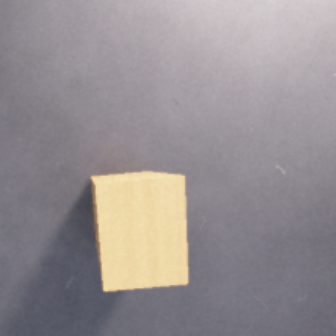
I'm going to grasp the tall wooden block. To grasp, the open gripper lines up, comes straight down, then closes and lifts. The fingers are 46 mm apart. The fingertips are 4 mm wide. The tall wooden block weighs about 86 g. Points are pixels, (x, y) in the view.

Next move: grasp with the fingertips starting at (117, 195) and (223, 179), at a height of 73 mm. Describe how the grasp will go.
A finger hits the tall wooden block on the way in.
